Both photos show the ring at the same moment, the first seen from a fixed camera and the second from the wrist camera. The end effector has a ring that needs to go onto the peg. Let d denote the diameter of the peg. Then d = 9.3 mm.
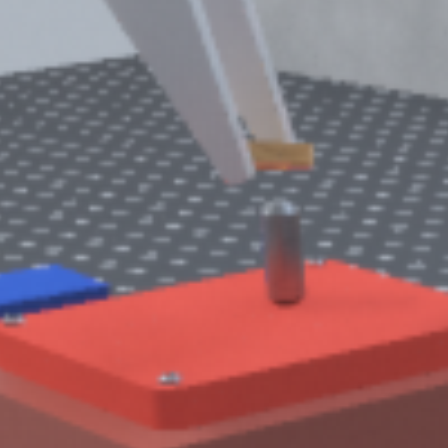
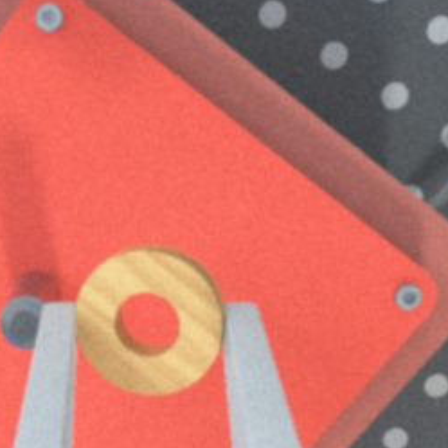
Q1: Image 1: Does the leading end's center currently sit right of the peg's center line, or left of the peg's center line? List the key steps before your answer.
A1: Leading end at (263, 166), peg at (278, 202)
Gap along the axis ≈ 12.5 mm
Pushed straight on, it lands at (268, 222)
Its miss has a component of 12.2 px left
Scale that way ≈ 4.43 px/mm
Offset = 12.2 / 4.43 = 2.8 mm
=> left
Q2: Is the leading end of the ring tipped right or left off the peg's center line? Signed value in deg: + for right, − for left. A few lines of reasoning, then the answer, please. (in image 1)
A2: Leading end at (263, 166)
10 mm back along its center line: (261, 121)
If it were straight, that would be at (259, 122)
The difference has a component of 2.2 px right
At about 4.55 px/mm, that's 2.2 / 4.55 = 0.5 mm
Its tail end leans asin(0.5 / 10) = 3° that way, so its leading end points left
=> -3
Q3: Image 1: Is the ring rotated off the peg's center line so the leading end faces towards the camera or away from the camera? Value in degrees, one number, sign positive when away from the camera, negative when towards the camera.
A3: -14
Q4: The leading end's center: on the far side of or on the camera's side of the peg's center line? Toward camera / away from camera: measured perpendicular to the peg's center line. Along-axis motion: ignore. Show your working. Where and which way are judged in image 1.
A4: Image 1: leading end at (263, 166), peg at (278, 202)
Image 2: leading end at (153, 315), peg at (26, 326)
Let g be the gap along the axis, d the offset away from image 1's camera, and s the offset to the right in image 1
s ≈ -2.8 mm
In image 1 it looks 8.0 mm out along the axis: 0.98 g + 0.2 d = 8.0
In image 2 it looks 17.6 mm across the axis (right is positive): -0.74 d - 0.67 s = 17.6
Solving: g = 12.5 mm, d = -21.2 mm
=> camera's side
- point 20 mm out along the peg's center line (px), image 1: (271, 116)
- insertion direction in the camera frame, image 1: [0.01, 0.93, 0.36]
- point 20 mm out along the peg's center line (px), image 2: (13, 362)
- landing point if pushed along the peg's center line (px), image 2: (151, 295)
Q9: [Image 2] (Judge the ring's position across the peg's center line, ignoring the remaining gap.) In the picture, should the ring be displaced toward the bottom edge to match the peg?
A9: Yes
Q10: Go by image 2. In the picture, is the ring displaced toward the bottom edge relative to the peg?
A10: No
